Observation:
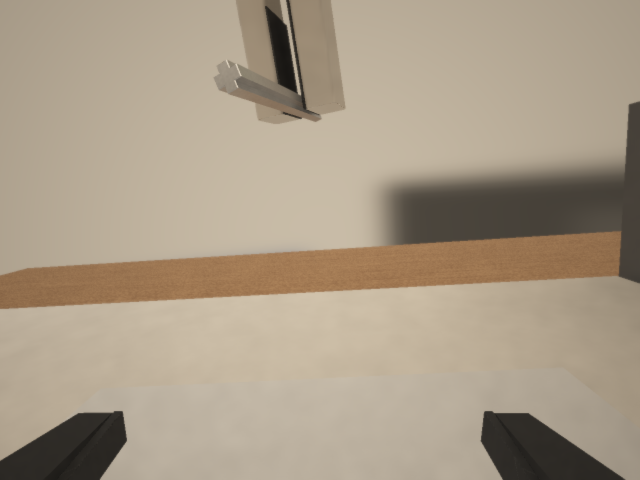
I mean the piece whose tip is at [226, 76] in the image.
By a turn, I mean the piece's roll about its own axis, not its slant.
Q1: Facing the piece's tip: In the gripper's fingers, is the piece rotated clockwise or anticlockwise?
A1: Anticlockwise
